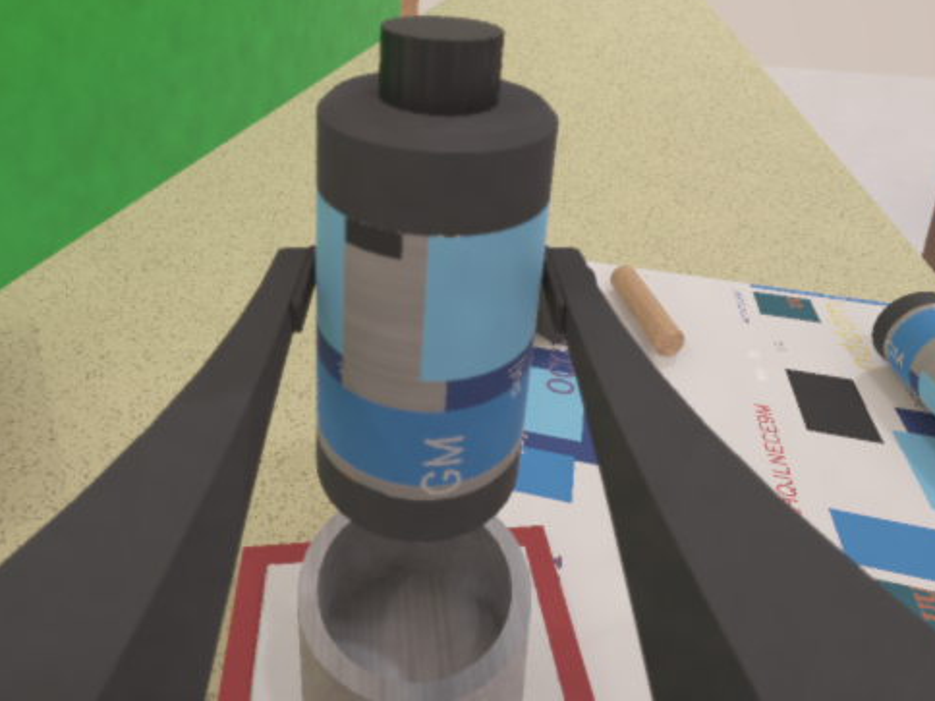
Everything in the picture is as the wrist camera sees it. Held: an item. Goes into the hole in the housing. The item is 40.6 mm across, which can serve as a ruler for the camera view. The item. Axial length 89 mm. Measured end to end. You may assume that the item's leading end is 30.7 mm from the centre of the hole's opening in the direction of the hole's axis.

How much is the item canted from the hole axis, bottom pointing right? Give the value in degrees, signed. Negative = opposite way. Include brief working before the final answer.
Bottom at (417, 460)
50 mm back along its center line: (430, 240)
If it were straight, that would be at (421, 239)
The difference has a component of 8.4 px right
At about 5.54 px/mm, that's 8.4 / 5.54 = 1.5 mm
Its upper end leans asin(1.5 / 50) = 2° that way, so its bottom points left
So: -2
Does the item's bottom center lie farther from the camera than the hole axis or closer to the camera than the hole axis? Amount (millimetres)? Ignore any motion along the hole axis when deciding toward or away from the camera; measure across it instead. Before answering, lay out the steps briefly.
Bottom at (417, 460), hole at (414, 578)
Gap along the axis ≈ 30.7 mm
Pushed straight in, it lands at (414, 573)
Its miss has a component of 4.8 px farther from the camera
Scale that way ≈ 4.34 px/mm
Offset = 4.8 / 4.34 = 1.1 mm
So: farther, 1.1 mm
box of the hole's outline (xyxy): [317, 498, 511, 682]
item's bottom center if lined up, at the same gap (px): (417, 464)
